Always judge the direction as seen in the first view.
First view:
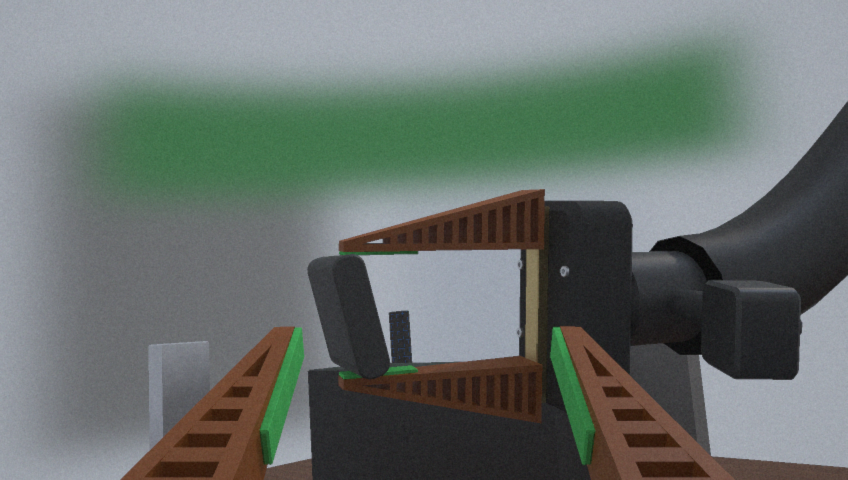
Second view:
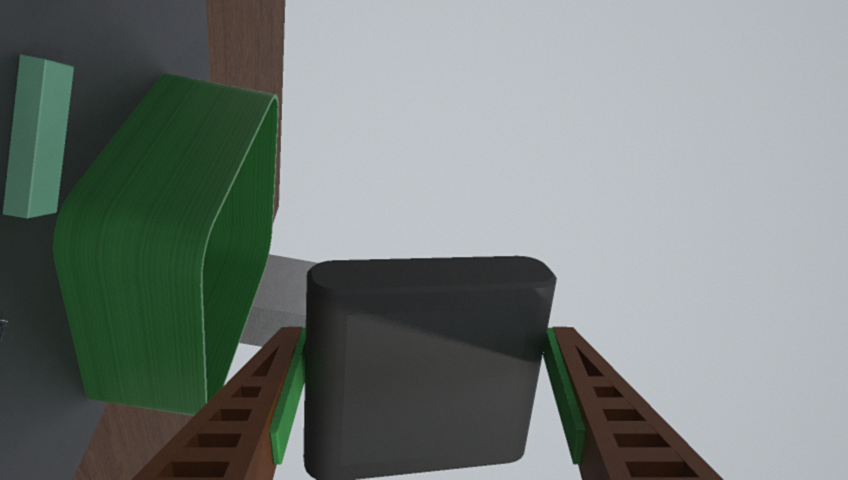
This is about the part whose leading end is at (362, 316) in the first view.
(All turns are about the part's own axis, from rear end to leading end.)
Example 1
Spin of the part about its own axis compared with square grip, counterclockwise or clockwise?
counterclockwise
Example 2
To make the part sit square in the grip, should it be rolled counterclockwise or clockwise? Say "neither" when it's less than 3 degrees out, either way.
clockwise
